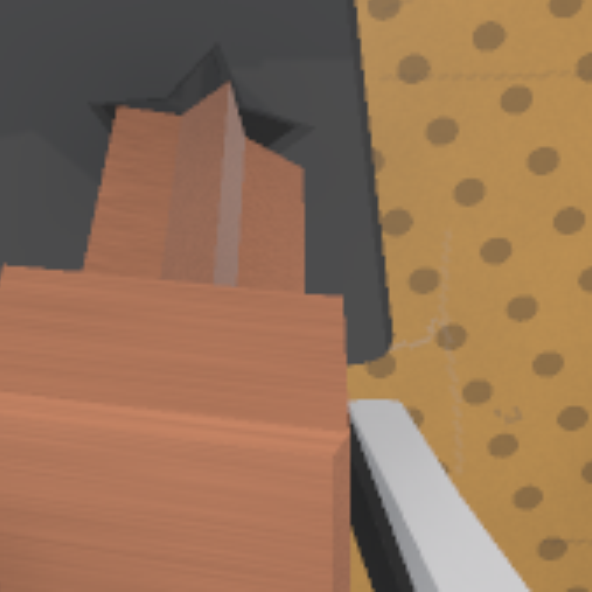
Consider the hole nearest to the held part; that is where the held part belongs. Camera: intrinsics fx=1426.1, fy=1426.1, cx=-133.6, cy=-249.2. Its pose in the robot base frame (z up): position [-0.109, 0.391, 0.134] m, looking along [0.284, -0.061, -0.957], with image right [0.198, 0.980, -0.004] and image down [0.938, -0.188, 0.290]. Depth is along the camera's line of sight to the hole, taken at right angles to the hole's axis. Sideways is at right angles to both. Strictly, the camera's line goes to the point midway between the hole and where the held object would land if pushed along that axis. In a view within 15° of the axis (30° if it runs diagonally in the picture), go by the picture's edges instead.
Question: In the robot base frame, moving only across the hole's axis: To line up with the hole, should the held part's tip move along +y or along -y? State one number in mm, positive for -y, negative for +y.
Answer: 0.0
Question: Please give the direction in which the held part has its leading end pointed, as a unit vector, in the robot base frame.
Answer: [0.02, 0.27, -0.96]
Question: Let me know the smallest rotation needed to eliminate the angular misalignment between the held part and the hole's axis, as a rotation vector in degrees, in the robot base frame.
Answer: [-16, 1, 0]
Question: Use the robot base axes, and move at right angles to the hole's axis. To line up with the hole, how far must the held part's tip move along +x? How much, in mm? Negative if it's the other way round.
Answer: 0.0
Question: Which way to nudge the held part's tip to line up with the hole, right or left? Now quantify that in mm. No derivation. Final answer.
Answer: 0.0 mm
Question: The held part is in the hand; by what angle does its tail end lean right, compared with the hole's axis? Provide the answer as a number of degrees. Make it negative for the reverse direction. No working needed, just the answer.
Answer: -15.1
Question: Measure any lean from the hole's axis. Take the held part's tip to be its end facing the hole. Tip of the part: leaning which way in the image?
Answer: Right
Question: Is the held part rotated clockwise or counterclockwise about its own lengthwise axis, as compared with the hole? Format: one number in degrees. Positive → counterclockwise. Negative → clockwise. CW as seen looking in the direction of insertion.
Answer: -5.7
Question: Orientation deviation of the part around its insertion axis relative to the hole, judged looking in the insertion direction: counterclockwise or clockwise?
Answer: clockwise
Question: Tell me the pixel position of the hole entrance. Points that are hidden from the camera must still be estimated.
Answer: [195, 148]
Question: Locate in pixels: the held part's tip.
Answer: [200, 161]
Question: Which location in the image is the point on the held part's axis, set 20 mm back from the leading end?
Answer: [185, 305]
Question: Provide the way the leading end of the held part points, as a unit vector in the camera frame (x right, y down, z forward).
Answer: [0.27, -0.31, 0.91]
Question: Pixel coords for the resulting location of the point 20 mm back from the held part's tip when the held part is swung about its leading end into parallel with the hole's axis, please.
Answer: [256, 304]
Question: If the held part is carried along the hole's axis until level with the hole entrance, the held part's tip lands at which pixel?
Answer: [195, 148]
